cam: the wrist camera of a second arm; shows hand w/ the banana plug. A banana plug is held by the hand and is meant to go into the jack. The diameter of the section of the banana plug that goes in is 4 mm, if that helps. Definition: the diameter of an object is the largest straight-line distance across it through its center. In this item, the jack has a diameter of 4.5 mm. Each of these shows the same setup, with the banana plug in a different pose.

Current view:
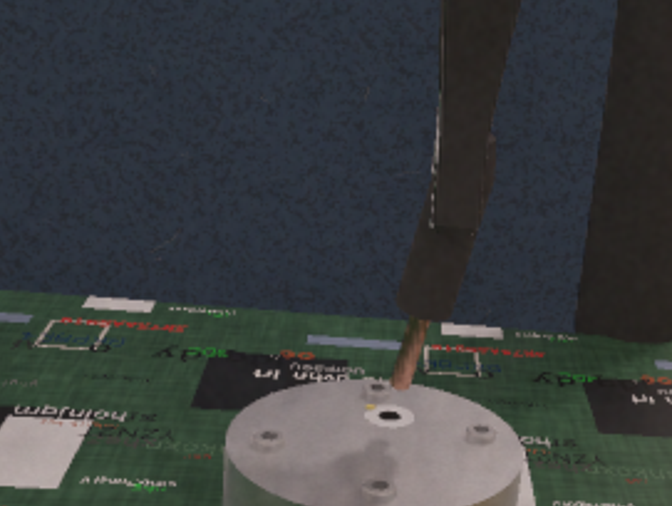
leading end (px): (398, 386)

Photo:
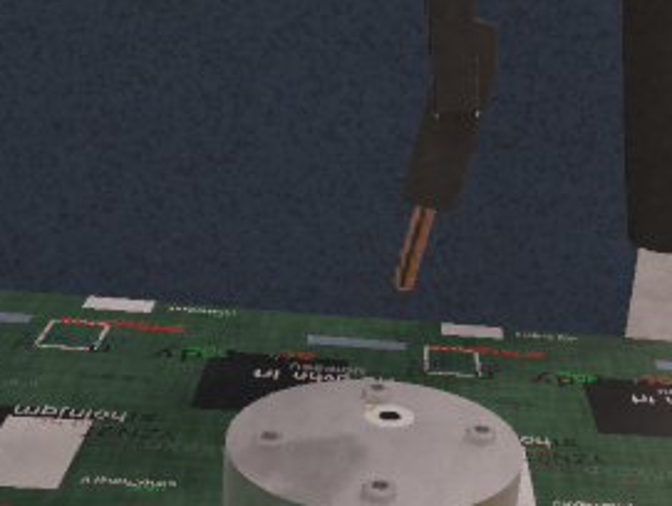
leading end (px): (401, 287)

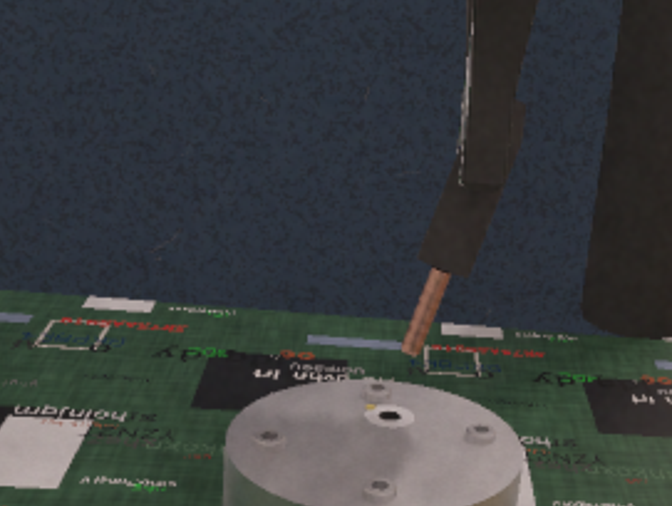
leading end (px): (409, 353)

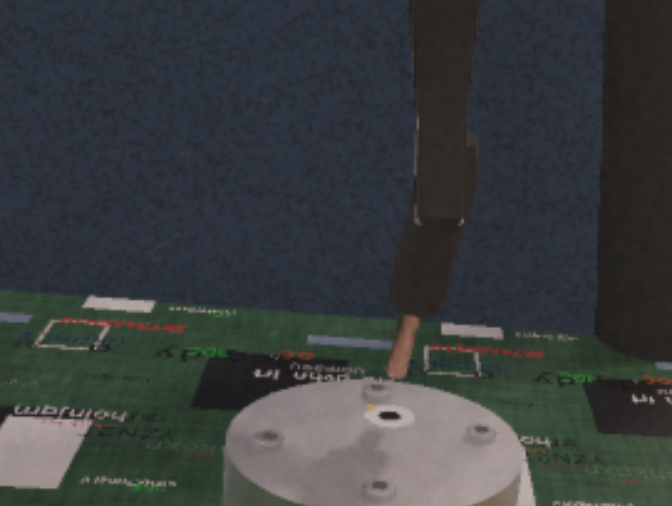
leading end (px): (395, 374)

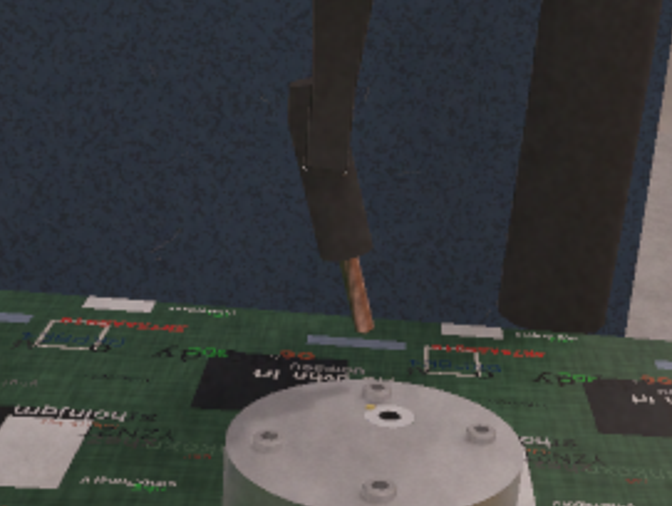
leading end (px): (365, 330)

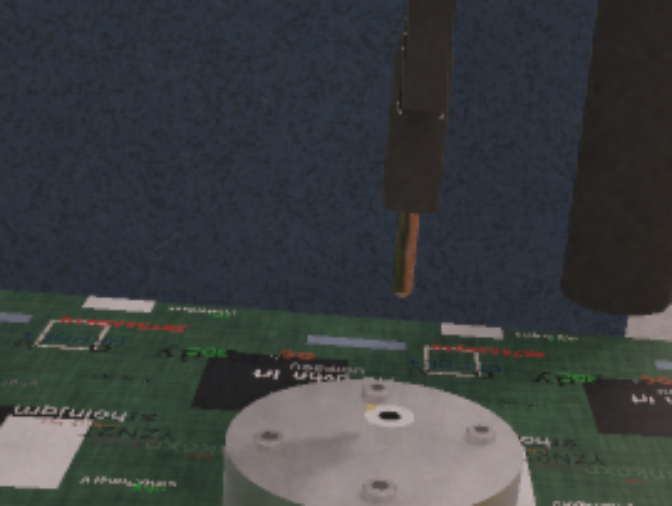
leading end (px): (401, 293)

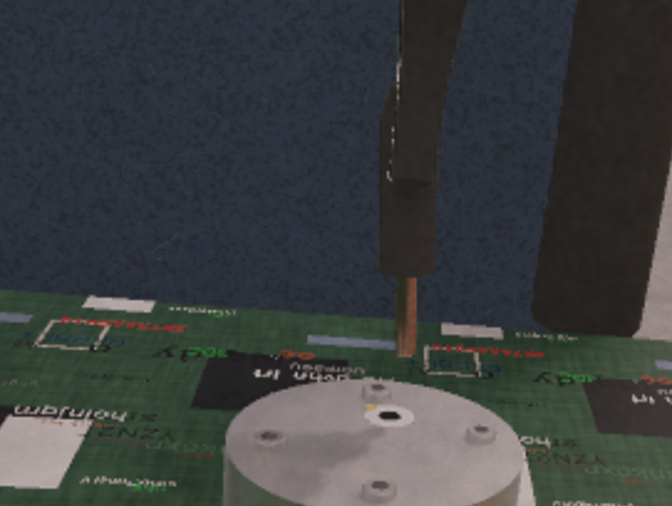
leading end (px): (405, 354)

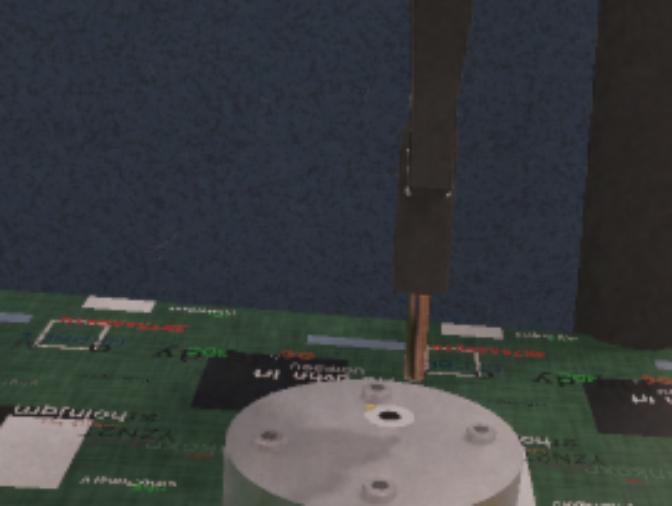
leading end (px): (413, 379)
